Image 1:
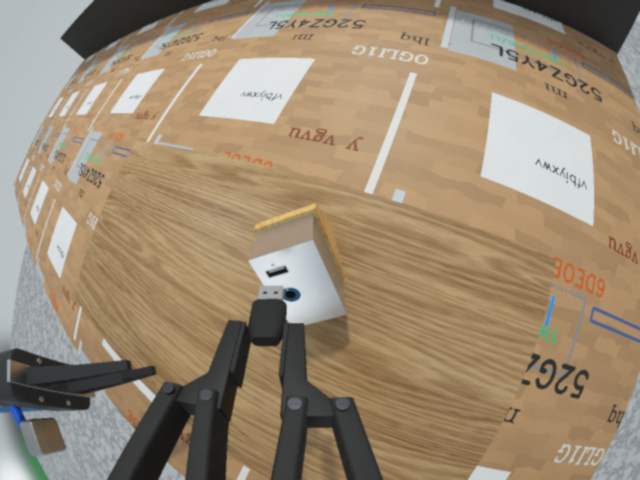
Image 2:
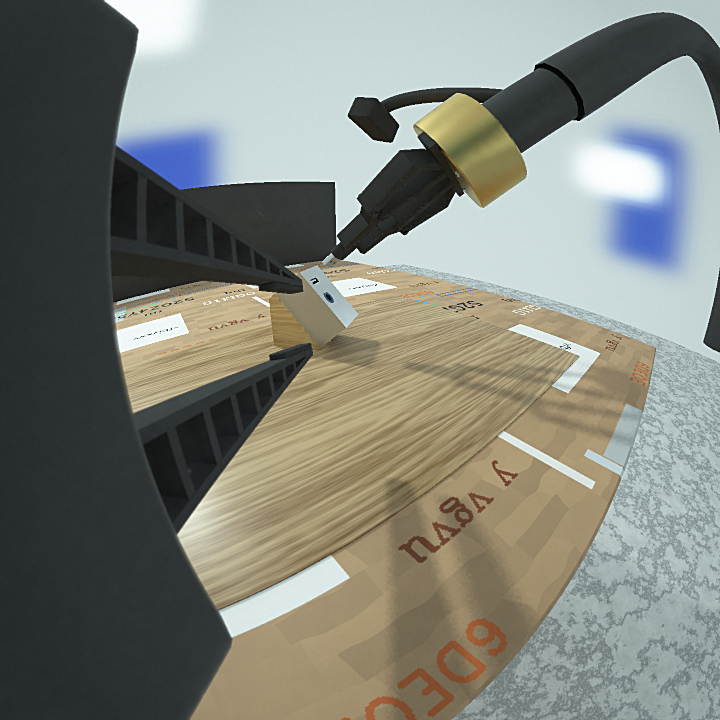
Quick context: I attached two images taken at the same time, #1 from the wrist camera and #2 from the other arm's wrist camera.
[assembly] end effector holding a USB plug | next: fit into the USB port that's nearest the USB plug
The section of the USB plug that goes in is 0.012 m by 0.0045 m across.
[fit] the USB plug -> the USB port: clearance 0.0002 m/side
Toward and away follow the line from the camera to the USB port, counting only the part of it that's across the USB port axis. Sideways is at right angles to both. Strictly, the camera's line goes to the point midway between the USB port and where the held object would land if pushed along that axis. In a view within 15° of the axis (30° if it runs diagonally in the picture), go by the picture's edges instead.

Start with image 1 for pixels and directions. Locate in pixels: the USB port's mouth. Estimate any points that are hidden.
(277, 271)
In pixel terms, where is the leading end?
(271, 288)
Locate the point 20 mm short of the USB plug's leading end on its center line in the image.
(268, 317)
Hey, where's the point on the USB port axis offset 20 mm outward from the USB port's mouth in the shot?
(272, 296)
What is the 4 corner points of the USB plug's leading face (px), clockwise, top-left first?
(259, 285), (283, 285), (284, 291), (260, 291)
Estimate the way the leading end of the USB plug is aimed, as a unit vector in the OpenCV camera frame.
[-0.05, -0.52, 0.85]
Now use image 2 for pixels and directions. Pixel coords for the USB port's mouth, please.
(314, 280)
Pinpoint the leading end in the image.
(326, 264)
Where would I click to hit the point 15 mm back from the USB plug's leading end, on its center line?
(339, 253)
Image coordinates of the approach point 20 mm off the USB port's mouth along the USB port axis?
(330, 266)
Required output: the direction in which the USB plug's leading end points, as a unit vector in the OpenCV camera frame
[-0.73, 0.52, 0.43]
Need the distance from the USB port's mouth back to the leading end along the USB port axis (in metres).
0.018
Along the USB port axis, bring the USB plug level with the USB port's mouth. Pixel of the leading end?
(312, 277)
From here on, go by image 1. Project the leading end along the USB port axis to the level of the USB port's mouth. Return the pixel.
(276, 266)
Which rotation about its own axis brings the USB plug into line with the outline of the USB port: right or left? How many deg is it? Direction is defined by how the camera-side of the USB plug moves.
20 degrees left
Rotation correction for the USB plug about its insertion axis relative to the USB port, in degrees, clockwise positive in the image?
-20
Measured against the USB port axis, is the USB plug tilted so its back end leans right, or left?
right
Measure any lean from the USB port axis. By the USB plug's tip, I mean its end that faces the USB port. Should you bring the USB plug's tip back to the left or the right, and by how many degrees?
The right, 2°
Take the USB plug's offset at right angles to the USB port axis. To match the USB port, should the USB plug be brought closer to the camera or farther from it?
Farther
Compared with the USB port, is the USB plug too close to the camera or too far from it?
Too close
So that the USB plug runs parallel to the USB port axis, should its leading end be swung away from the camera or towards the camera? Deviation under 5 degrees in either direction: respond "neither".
neither
